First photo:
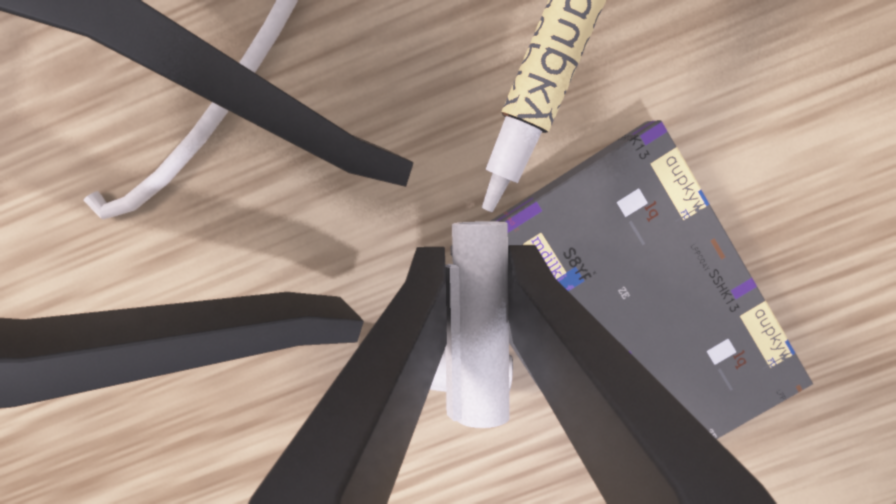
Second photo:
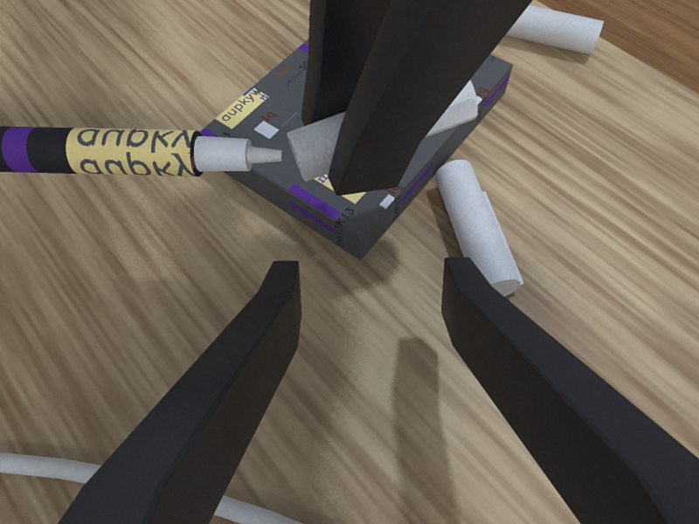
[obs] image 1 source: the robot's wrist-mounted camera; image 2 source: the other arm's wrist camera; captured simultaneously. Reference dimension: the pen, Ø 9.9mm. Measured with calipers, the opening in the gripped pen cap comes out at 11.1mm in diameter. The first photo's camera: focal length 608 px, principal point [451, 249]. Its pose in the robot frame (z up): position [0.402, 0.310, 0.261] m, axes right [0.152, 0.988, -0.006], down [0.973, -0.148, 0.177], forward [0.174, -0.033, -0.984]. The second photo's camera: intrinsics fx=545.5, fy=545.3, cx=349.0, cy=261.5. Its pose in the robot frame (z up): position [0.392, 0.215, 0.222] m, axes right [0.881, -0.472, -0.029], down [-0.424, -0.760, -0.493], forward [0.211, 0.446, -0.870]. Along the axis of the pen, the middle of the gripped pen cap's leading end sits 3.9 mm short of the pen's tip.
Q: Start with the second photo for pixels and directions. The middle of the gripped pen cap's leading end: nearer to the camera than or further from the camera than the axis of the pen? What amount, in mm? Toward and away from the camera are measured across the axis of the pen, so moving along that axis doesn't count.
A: 0 mm

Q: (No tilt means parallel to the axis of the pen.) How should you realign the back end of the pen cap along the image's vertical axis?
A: Tilt it down

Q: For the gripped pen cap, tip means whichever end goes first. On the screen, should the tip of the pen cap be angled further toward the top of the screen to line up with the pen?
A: Yes

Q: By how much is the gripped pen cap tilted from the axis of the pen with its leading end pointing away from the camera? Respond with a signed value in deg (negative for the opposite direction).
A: -12.2
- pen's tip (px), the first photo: [487, 209]
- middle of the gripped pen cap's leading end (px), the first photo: [479, 223]
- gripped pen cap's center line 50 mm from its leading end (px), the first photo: [482, 408]
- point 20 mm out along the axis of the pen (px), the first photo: [457, 279]
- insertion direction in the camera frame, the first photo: [0.38, -0.91, -0.17]
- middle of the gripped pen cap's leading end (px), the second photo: [295, 157]
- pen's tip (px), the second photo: [282, 155]
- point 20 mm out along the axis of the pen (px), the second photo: [353, 157]
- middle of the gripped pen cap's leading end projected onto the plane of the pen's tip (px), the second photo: [282, 157]
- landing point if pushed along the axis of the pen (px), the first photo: [485, 209]
